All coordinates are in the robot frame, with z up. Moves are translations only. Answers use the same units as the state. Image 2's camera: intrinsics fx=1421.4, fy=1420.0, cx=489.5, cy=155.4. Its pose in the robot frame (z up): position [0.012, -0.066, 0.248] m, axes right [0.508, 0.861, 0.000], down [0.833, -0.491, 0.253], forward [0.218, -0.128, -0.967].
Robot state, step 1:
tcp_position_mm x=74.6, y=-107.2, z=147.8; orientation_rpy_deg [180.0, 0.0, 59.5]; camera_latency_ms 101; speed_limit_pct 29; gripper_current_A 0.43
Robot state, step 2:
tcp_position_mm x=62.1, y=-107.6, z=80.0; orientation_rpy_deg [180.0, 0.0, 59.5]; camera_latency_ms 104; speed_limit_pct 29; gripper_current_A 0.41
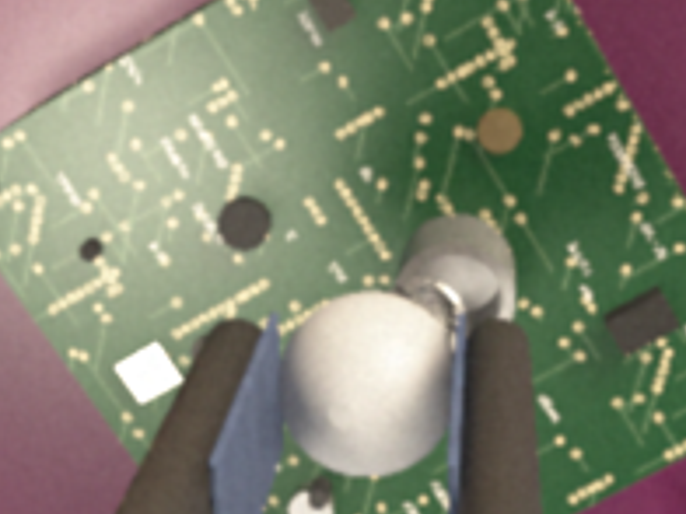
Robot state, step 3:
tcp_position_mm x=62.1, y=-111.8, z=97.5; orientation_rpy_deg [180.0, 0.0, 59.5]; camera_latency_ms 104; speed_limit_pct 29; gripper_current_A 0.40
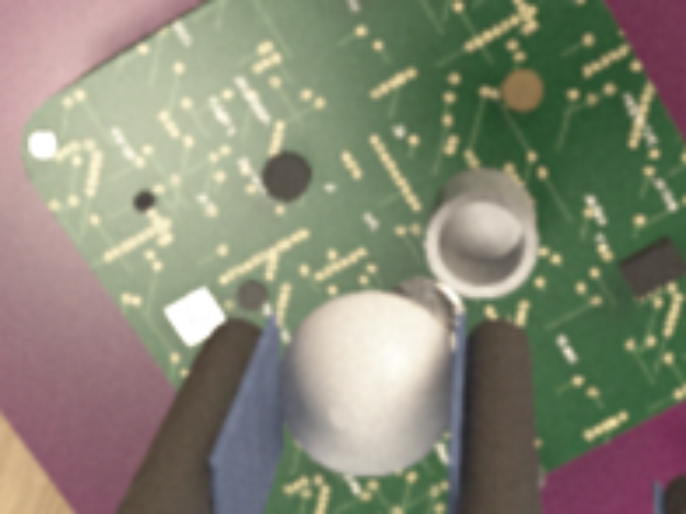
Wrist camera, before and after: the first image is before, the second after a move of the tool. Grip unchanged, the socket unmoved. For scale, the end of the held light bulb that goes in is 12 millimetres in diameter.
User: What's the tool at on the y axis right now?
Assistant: -111.8
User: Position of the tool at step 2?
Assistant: x=62.1, y=-107.6, z=80.0
